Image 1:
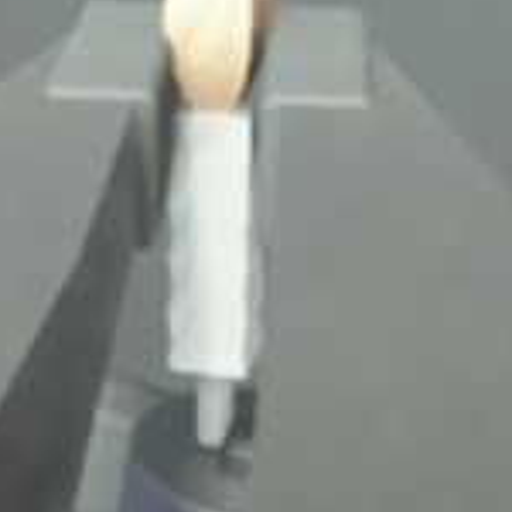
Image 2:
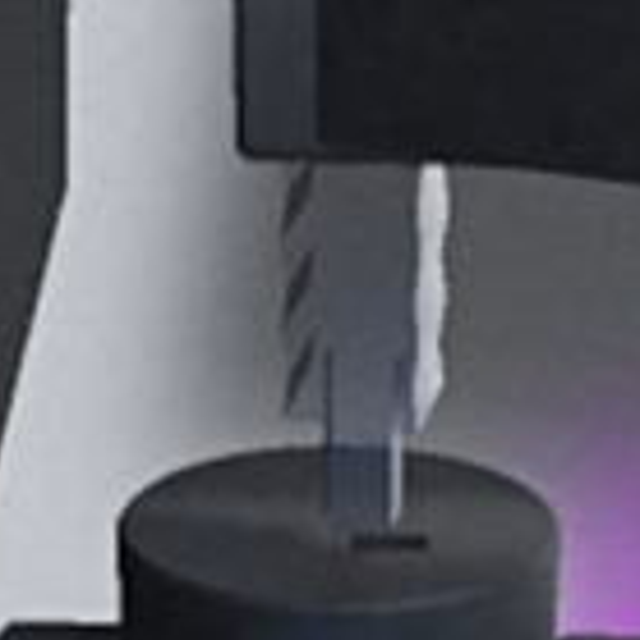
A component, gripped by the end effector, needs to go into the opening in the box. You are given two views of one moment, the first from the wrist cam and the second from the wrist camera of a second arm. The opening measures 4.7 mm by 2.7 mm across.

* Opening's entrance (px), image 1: (234, 464)
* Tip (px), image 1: (214, 437)
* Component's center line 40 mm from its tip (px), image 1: (222, 14)
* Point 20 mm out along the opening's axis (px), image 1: (270, 264)
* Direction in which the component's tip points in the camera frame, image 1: [-0.03, 0.95, 0.32]
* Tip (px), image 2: (361, 528)
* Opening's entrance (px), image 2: (387, 541)
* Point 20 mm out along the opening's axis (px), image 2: (392, 211)
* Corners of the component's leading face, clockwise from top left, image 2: (339, 518), (390, 525), (384, 538), (333, 532)
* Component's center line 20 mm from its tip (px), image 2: (365, 205)
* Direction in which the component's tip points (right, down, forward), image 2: [-0.02, 0.81, 0.59]
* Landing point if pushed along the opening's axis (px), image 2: (361, 555)
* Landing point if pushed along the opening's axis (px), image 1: (211, 453)
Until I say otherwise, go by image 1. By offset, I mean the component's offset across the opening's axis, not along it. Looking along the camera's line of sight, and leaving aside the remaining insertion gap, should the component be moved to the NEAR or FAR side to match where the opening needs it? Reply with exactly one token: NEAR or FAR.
NEAR
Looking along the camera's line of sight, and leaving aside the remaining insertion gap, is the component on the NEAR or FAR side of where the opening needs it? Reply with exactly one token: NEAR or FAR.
FAR
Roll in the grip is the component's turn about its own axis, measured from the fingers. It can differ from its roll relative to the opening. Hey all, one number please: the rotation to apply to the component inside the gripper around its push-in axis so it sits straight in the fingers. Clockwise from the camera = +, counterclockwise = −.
-10°
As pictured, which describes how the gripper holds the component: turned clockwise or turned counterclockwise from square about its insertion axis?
It's held turned clockwise from square.
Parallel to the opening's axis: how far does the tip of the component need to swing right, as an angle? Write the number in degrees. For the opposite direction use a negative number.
-8
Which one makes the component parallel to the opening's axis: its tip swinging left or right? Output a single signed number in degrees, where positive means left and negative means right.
8
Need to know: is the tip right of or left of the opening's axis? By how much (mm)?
Left, 2 mm
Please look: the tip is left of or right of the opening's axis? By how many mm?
Left, 2 mm
